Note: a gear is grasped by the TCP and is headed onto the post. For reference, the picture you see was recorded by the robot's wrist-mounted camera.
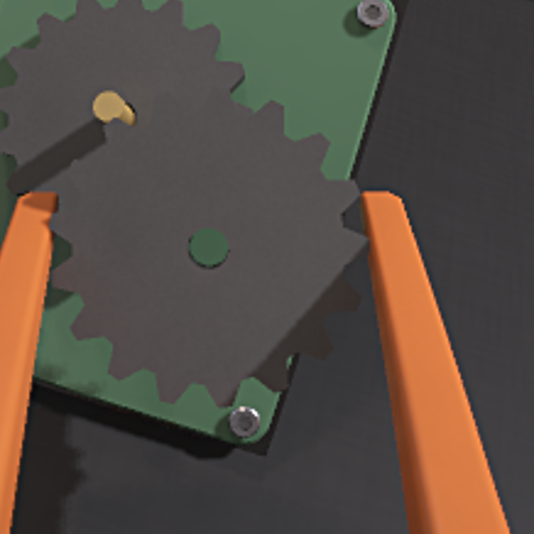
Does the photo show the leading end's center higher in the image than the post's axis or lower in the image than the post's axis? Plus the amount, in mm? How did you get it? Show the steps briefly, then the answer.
Leading end at x=209, y=246, post at x=108, y=106
Gap along the axis ≈ 1.3 mm
Pushed straight on, it lands at x=209, y=246
Its miss has a component of 139.9 px down in the image
Scale that way ≈ 5.67 px/mm
Offset = 139.9 / 5.67 = 24.7 mm
Final answer: lower, 24.7 mm
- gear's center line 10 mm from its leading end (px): x=208, y=248
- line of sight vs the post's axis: 9°
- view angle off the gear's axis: 2°
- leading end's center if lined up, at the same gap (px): x=107, y=105
